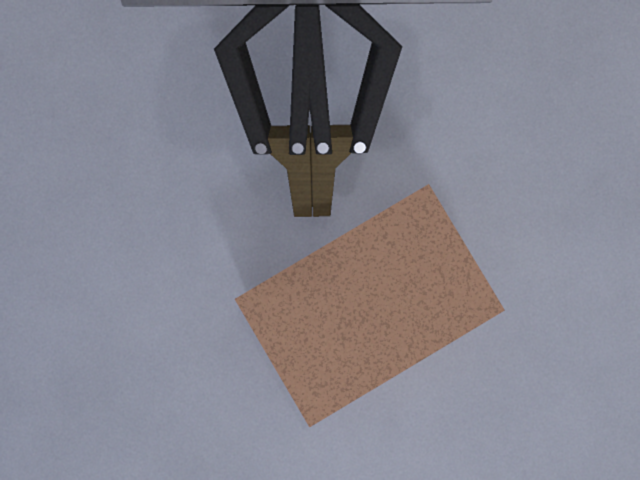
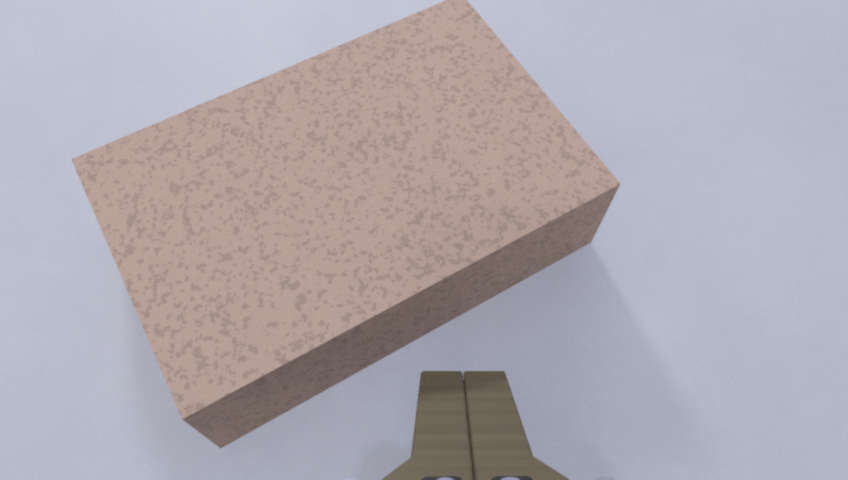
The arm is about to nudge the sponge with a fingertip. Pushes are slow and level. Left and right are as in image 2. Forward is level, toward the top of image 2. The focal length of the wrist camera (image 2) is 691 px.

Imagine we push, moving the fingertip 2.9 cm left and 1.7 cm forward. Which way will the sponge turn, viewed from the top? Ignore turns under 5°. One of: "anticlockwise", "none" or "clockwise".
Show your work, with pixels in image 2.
The push goes from [462, 401] to [325, 323].
In image 2, it goes mostly left.
The center of mass is at [350, 203]. Projected to the push's height, it's at [352, 216].
The push's line passes below the center of mass.
Pushing left, below the center of mass, turns it clockwise.
Answer: clockwise
